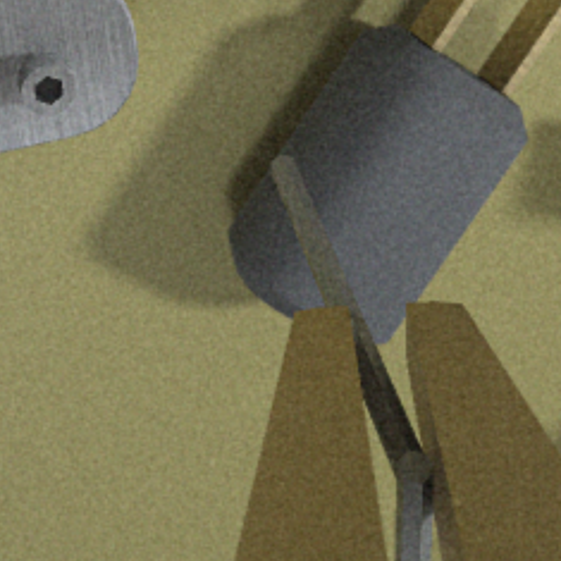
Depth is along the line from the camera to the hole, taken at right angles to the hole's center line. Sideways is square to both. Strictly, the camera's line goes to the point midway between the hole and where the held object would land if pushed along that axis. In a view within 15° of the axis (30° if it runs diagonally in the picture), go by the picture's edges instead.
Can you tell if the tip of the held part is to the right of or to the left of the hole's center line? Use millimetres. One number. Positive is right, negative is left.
19

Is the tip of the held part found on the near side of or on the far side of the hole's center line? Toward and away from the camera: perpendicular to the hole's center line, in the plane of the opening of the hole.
far side

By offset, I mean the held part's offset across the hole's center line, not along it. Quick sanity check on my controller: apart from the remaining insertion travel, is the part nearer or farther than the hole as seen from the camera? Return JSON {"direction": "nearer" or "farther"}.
{"direction": "farther"}

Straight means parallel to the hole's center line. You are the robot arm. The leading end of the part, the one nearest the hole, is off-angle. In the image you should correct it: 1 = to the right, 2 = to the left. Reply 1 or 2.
2

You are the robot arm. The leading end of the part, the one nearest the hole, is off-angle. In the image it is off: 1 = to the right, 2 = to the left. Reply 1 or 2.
1

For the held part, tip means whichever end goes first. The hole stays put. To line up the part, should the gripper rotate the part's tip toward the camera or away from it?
Rotate the tip 8° away from the camera.
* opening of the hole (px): (48, 90)
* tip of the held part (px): (281, 164)
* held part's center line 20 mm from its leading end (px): (336, 293)
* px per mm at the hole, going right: 9.3
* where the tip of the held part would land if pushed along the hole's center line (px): (266, 143)
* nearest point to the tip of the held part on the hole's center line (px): (55, 110)
